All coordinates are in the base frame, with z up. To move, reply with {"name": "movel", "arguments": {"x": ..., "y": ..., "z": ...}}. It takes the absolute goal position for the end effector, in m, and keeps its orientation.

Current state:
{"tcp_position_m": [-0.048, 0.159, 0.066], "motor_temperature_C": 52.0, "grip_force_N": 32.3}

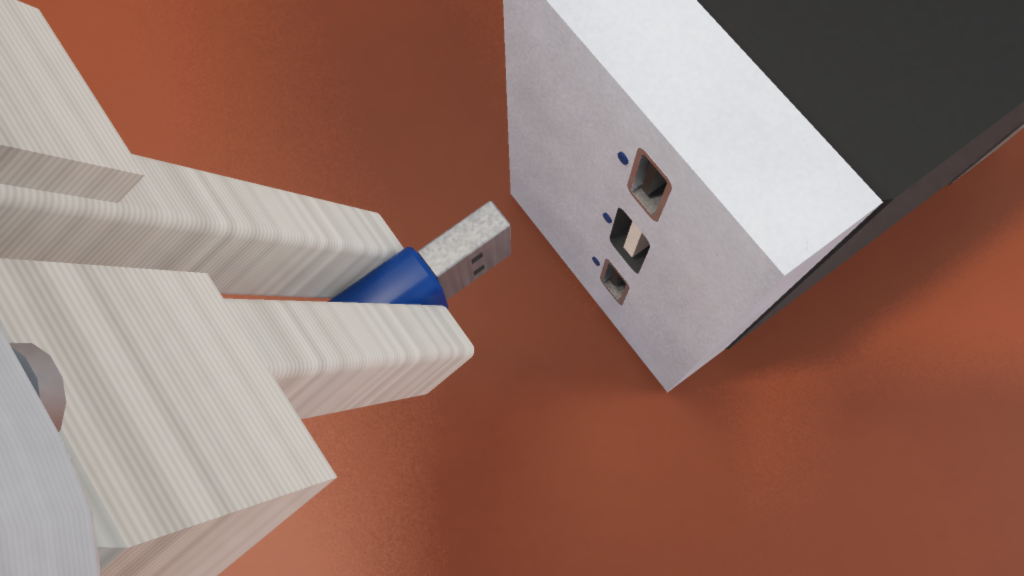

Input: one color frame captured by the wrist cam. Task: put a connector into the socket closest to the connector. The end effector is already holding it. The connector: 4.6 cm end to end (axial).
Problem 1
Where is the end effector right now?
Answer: [-0.048, 0.159, 0.066]
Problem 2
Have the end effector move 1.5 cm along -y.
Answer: {"name": "movel", "arguments": {"x": -0.048, "y": 0.144, "z": 0.066}}
